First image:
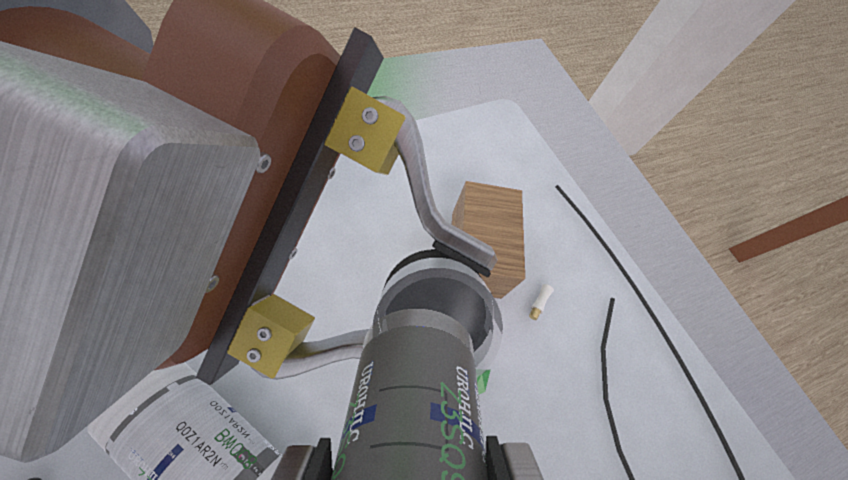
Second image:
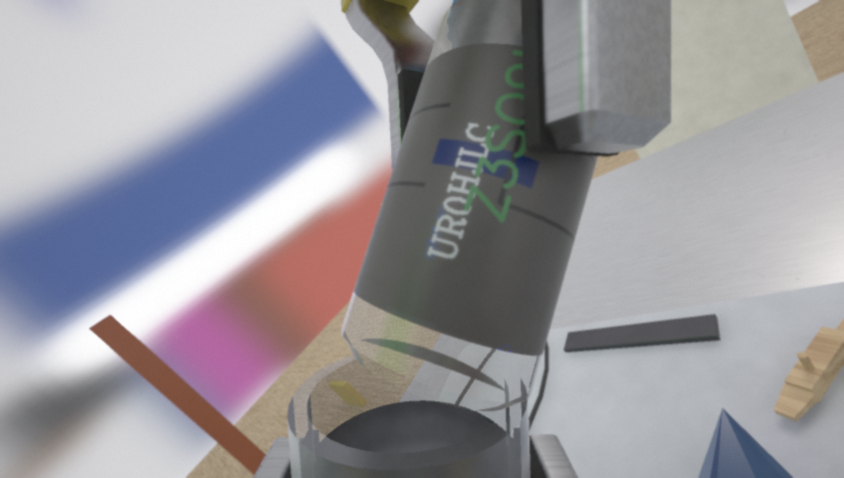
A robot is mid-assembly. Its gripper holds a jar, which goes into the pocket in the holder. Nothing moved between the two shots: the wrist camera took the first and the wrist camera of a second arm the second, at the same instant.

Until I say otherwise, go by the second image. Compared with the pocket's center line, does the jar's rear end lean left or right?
Right
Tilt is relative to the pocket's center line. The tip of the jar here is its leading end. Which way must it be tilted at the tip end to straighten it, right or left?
right
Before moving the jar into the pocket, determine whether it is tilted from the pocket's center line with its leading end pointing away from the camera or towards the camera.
Towards
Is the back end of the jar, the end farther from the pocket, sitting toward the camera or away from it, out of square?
Away from it
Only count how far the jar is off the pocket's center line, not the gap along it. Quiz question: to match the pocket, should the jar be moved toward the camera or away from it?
Away from it
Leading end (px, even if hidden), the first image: (418, 342)
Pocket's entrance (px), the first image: (437, 331)
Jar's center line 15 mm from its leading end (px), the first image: (415, 400)
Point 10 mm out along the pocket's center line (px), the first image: (439, 350)
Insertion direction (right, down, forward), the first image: [-0.01, -0.17, 0.99]
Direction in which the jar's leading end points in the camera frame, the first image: [0.03, -0.52, 0.86]
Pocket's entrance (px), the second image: (409, 385)
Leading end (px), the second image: (430, 368)
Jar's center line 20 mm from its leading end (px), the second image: (473, 225)
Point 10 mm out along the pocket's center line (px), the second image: (405, 318)
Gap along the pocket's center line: 4.1 mm
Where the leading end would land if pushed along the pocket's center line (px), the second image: (431, 398)
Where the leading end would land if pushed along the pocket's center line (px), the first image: (418, 335)
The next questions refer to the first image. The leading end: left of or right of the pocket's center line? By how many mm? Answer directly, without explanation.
4.8 mm left
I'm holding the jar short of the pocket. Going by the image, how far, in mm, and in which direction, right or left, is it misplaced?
4.8 mm, left
